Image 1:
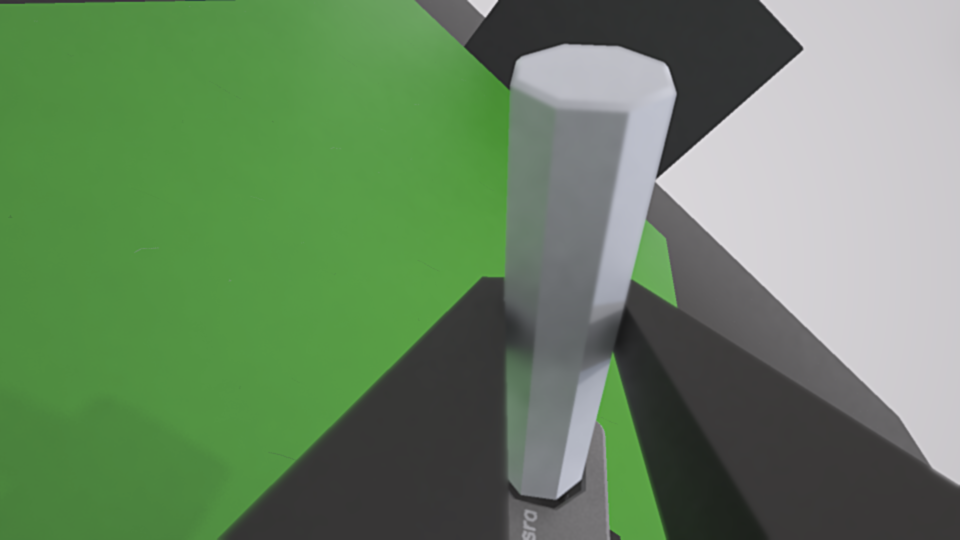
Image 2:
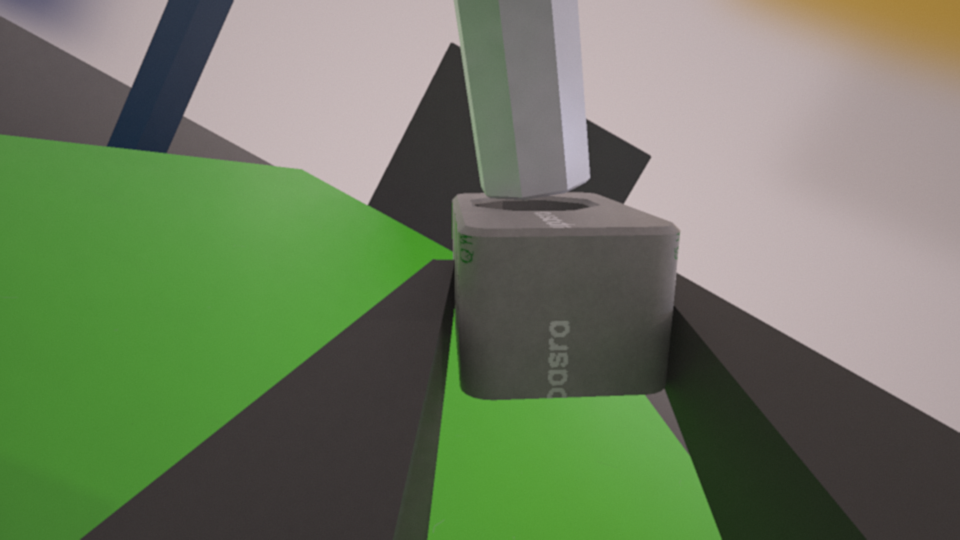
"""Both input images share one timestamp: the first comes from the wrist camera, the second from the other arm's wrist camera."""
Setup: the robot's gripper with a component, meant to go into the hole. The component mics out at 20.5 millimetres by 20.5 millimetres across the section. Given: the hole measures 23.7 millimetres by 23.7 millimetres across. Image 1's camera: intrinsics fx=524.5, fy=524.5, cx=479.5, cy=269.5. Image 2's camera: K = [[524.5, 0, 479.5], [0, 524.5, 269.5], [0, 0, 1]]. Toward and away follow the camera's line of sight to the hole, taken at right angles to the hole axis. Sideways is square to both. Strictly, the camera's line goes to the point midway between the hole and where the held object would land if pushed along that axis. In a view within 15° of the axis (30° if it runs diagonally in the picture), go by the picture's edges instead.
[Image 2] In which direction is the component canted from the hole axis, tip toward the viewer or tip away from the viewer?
Away
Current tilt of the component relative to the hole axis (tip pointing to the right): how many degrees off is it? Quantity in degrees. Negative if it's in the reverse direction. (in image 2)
8
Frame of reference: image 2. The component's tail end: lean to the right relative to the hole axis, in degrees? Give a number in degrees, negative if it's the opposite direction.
-8
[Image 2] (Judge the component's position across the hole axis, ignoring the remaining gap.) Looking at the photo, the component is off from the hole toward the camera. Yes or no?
Yes
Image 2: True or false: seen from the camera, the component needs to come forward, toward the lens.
False
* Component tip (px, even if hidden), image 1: (540, 459)
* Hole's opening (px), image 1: (538, 460)
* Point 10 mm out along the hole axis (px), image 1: (547, 437)
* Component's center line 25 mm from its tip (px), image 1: (548, 403)
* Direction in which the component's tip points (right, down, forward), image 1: [0.01, 0.75, 0.66]
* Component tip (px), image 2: (534, 185)
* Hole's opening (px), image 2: (532, 202)
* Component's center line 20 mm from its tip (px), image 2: (522, 81)
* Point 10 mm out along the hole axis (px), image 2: (534, 152)
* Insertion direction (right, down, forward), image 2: [0.00, 0.97, 0.25]
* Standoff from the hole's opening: 4 mm
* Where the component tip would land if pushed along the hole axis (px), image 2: (533, 203)
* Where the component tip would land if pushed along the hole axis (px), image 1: (537, 467)
